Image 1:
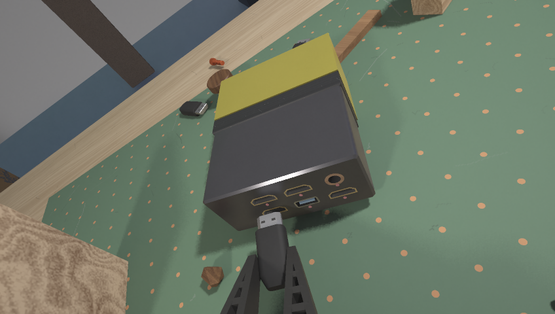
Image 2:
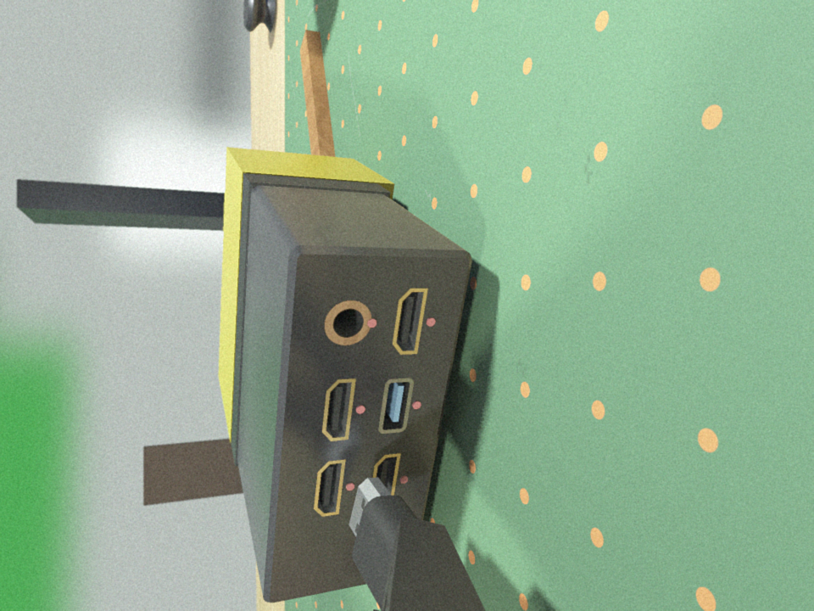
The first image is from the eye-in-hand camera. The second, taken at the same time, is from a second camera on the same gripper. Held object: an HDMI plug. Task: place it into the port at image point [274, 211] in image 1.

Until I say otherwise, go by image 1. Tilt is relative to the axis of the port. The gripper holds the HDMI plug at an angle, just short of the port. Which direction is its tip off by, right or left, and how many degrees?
Left, 7 degrees
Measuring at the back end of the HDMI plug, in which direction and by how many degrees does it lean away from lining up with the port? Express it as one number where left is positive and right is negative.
-7°
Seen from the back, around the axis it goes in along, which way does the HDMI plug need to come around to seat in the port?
Counterclockwise
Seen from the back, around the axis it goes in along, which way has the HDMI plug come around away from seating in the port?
Clockwise
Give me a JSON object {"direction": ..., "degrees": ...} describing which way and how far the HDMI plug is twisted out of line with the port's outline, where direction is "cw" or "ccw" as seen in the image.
{"direction": "cw", "degrees": 9}
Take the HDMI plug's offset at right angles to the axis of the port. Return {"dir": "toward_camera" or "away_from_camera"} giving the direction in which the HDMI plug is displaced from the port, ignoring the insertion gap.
{"dir": "toward_camera"}
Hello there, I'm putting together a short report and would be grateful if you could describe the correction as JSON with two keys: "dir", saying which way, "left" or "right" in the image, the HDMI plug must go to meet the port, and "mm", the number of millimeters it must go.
{"dir": "right", "mm": 3}
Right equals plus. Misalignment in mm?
-3 mm
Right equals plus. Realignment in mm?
3 mm
